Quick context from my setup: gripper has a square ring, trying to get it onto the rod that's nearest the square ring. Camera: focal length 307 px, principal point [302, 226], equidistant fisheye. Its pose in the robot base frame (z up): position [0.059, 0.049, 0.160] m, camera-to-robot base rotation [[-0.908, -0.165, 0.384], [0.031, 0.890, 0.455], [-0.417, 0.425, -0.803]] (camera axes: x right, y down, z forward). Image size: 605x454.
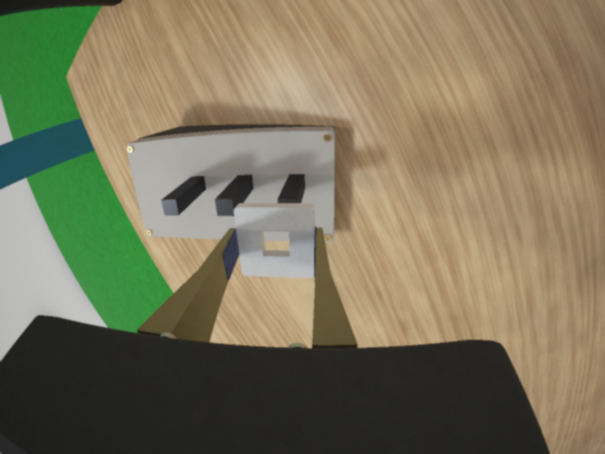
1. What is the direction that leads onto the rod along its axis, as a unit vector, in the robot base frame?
[0.32, 0.00, -0.95]

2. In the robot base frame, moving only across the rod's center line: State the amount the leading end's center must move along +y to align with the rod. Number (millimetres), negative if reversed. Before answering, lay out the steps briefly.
Move right ≈ -0.6 mm, along [-0.88, 0.36, -0.30]
Move farther from the camera ≈ 2.4 mm, along [0.34, 0.93, 0.12]
y: -0.6 × 0.36 + 2.4 × 0.93 = 2.0 mm
So: 2.0

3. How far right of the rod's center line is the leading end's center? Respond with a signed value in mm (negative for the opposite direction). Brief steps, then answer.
Leading end at [277, 238], rod at [287, 208]
Gap along the axis ≈ 42.7 mm
Pushed straight on, it lands at [289, 205]
Its miss has a component of 0.9 px right
Scale that way ≈ 1.58 px/mm
Offset = 0.9 / 1.58 = 0.6 mm
So: 0.6

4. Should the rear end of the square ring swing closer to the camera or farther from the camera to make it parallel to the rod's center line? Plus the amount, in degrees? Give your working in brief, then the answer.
If it were straight, the square ring would be seen about 31° from end-on
It's seen about 29° from end-on
Its rear end leans 31 - 29 = 2° closer to the camera, so its leading end points farther from the camera
So: farther, 2 degrees

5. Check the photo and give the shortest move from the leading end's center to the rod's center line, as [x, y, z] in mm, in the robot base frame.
[1.4, 2.0, 0.5]

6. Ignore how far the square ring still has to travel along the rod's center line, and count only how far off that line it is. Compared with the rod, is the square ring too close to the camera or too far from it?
Too close

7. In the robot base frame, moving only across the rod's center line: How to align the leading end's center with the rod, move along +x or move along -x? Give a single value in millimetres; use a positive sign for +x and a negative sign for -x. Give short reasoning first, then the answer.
Move right ≈ -0.6 mm, along [-0.88, 0.36, -0.30]
Move farther from the camera ≈ 2.4 mm, along [0.34, 0.93, 0.12]
x: -0.6 × -0.88 + 2.4 × 0.34 = 1.3 mm
So: 1.3

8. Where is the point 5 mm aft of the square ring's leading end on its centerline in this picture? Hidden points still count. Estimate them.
[275, 242]

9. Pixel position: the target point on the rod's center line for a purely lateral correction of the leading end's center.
[275, 241]
